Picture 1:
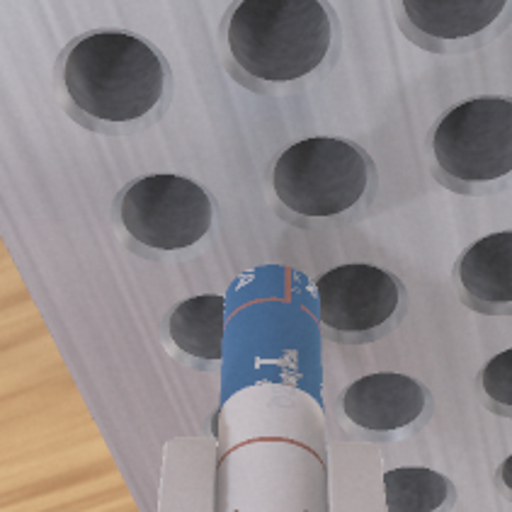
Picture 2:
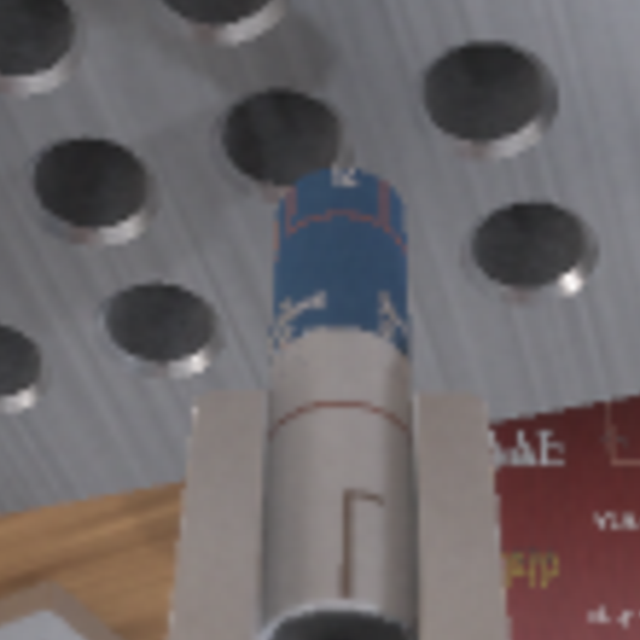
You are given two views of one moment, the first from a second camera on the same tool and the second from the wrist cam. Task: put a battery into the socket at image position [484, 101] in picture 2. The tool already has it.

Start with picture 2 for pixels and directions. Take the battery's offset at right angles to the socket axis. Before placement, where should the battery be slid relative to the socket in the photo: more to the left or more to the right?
It should be slid more to the right.
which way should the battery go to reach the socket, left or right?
right
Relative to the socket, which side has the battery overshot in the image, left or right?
Left
